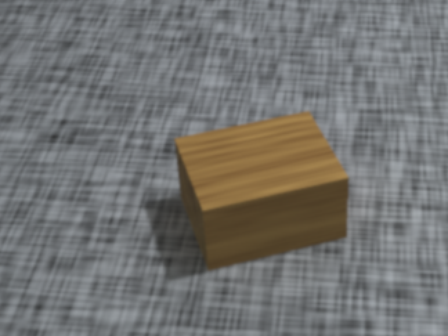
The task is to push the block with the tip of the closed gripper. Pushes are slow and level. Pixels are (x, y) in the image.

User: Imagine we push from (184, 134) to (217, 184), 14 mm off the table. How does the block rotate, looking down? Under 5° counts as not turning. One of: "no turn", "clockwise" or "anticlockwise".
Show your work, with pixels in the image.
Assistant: In the image, it goes mostly down.
The center of mass is at (260, 187). Projected to the push's height, it's at (260, 194).
The push's line passes left of the center of mass.
Pushing down, left of the center of mass, turns it counterclockwise.
Answer: anticlockwise
